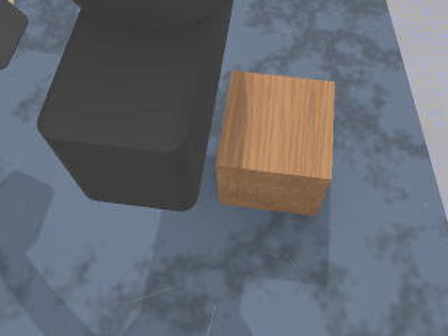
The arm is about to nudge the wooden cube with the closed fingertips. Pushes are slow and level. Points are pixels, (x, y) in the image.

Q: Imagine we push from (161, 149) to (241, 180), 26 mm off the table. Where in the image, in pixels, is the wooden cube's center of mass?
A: (274, 145)

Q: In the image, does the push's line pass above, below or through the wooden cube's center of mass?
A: Below it

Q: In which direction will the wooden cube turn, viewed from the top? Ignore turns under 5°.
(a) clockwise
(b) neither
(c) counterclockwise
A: c
